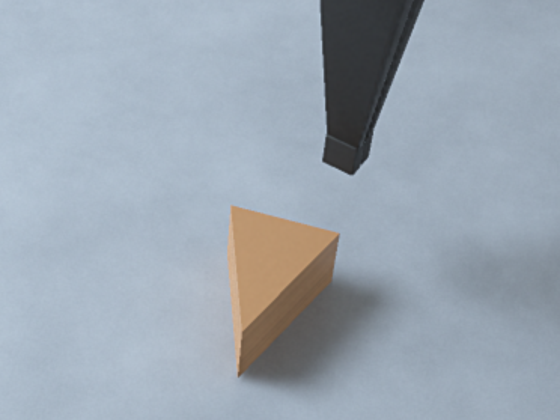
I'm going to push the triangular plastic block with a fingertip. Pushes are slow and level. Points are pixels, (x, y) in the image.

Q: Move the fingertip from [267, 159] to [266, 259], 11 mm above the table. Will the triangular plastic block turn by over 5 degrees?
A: No

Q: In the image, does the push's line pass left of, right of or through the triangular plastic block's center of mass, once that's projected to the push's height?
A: Through it

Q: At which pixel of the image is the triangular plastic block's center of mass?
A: [268, 279]

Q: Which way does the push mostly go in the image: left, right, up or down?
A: down
